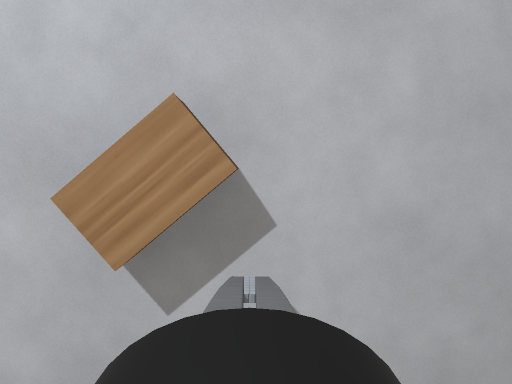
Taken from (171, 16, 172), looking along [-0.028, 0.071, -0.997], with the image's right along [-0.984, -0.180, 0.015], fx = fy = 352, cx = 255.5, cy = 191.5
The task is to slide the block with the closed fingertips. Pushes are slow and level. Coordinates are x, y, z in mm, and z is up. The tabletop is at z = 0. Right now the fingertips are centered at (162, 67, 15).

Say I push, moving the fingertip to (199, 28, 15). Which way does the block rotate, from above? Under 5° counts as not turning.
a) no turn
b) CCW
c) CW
b
